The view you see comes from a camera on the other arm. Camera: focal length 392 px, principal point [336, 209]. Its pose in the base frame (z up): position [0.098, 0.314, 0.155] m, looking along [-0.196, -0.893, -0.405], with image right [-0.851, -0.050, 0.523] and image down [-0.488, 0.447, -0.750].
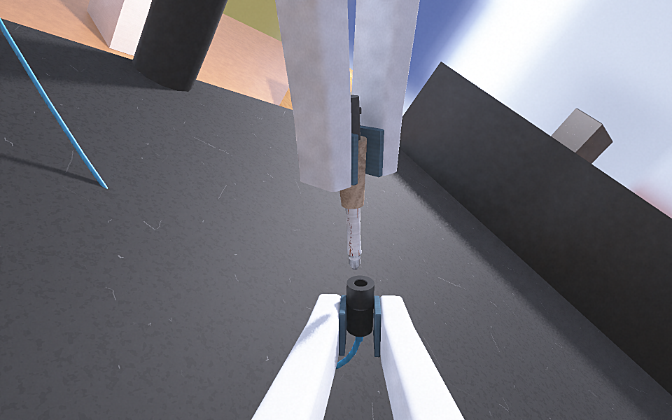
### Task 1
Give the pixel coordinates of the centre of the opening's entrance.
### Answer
[360, 282]

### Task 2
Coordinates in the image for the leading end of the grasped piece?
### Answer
[354, 268]

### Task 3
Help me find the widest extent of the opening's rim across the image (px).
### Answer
13

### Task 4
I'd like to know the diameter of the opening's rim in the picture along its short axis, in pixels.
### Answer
7

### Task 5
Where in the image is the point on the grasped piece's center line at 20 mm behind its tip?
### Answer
[353, 226]

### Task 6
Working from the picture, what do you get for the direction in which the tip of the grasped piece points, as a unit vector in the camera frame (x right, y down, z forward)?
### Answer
[0.05, 0.91, 0.41]

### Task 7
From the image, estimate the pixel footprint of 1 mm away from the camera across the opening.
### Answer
1.3

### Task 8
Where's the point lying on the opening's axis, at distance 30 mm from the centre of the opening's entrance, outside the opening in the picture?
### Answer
[362, 217]

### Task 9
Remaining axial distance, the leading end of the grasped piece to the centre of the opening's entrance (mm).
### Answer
5.5 mm

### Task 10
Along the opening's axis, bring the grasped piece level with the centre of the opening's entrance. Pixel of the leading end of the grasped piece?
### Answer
[354, 279]

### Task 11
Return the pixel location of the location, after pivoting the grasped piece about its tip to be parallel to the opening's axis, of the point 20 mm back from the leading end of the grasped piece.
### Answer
[355, 225]

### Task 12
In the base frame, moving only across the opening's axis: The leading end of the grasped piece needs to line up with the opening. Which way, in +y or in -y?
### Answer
+y

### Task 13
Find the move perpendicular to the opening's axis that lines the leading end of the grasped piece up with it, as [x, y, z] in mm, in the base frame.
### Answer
[-2.0, 2.4, 1.5]

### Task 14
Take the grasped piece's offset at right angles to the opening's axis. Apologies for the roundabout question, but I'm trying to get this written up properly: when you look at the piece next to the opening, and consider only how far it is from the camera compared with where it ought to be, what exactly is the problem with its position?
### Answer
It's too far from the camera

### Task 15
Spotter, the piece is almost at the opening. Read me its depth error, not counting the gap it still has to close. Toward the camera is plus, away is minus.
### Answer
-2.4 mm

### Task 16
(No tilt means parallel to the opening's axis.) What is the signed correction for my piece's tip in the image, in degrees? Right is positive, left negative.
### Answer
-3°

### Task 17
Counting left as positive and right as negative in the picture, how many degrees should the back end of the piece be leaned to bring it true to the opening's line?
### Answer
-3°

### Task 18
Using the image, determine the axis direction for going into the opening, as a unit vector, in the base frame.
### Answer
[-0.53, 0.08, -0.85]
